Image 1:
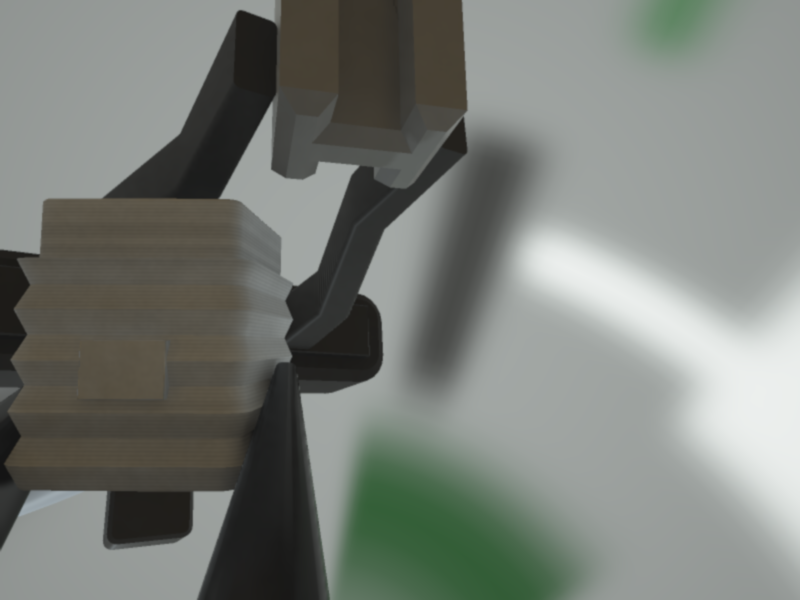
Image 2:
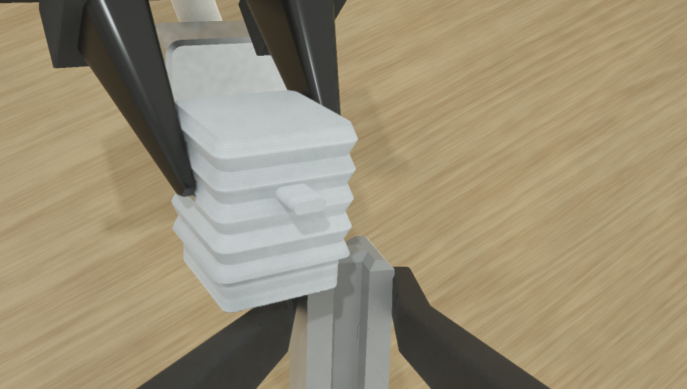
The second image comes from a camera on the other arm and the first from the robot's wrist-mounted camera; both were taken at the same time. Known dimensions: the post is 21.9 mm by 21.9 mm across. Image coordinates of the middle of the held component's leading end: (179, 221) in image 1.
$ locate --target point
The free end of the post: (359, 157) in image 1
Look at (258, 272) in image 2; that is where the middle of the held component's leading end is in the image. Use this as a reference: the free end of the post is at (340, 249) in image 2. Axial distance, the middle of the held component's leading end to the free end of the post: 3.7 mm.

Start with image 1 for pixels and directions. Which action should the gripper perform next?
Tilt the held component's rear end 6 degrees nearer to the camera, pivoting on its leading end. Turn it 16 degrees clockwise, as seen from its rear end. Shift the held component 24.4 mm to the right and 19.6 mm nearer to the camera. Then push it straight on.
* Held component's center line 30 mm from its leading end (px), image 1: (171, 419)
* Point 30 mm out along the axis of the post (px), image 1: (361, 387)
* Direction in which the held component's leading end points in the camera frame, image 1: [0.00, -1.00, 0.08]
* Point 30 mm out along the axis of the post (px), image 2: (344, 134)
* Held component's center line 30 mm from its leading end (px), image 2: (260, 143)
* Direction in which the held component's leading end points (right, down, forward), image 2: [-0.06, 0.92, 0.39]
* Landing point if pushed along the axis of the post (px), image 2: (258, 288)
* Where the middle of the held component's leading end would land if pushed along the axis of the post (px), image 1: (180, 198)
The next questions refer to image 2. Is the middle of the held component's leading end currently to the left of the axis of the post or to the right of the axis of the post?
Left
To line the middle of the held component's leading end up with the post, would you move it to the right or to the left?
Right
